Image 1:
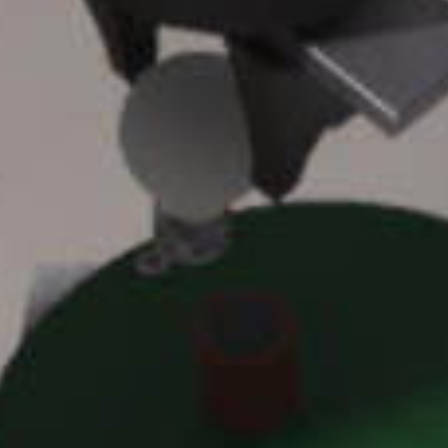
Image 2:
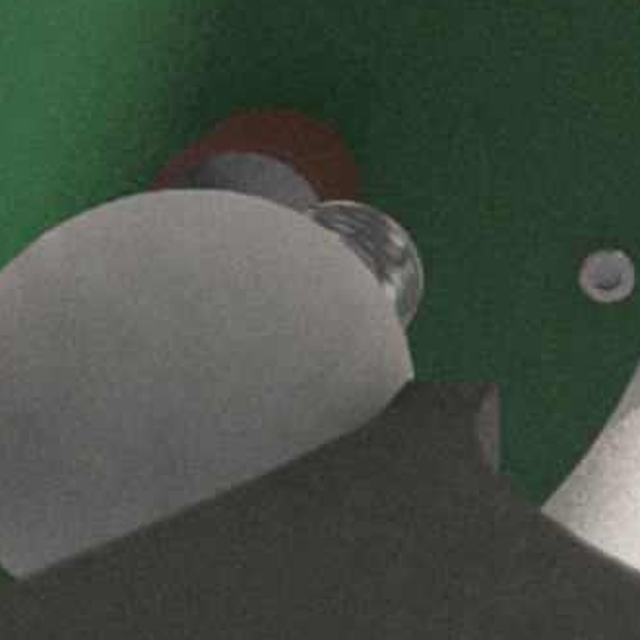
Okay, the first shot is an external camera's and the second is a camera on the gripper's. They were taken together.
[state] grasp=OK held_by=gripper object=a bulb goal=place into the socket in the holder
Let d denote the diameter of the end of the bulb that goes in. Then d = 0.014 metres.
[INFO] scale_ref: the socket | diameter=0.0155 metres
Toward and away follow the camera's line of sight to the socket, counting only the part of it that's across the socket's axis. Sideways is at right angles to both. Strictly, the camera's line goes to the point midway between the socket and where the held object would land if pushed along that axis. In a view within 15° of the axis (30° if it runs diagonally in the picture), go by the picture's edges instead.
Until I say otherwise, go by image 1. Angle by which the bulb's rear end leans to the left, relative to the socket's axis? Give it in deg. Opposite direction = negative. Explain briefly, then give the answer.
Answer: Leading end at (190, 234)
30 mm back along its center line: (198, 133)
If it were straight, that would be at (174, 113)
The difference has a component of 21.7 px to the right
At about 5.88 px/mm, that's 21.7 / 5.88 = 3.7 mm
Its rear end leans asin(3.7 / 30) = 7° that way, so its leading end points to the left
=> -7
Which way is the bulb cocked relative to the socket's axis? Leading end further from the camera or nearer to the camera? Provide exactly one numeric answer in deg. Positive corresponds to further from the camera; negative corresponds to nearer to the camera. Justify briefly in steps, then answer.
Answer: Leading end at (190, 234)
30 mm back along its center line: (198, 133)
If it were straight, that would be at (174, 113)
The difference has a component of 19.9 px nearer to the camera
At about 4.05 px/mm, that's 19.9 / 4.05 = 4.9 mm
Its rear end leans asin(4.9 / 30) = 9° that way, so its leading end points further from the camera
=> 9
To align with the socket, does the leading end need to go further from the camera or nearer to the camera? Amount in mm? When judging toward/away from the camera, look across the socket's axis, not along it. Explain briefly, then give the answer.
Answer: Image 1: leading end at (190, 234), socket at (242, 326)
Image 2: leading end at (348, 273), socket at (242, 229)
Let g be the gap along the axis, d the offset away from image 1's camera, and s the offset to the right in image 1
s ≈ -7.1 mm
In image 1 it looks 17.3 mm out along the axis: 0.68 g + 0.74 d + 0.01 s = 17.3
In image 2 it looks 9.3 mm across the axis (right is positive): 1.0 d - 0.01 s = 9.3
Solving: g = 15.5 mm, d = 9.2 mm
=> Nearer, 9.2 mm
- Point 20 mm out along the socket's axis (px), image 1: (233, 249)
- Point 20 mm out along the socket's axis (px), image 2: (195, 287)
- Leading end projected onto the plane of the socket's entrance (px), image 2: (366, 230)
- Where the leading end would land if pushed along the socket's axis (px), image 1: (198, 294)
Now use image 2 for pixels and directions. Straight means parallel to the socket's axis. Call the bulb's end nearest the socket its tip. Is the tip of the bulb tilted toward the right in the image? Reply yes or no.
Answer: yes
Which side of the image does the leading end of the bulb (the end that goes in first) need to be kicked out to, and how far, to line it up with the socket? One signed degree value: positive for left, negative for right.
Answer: 10°
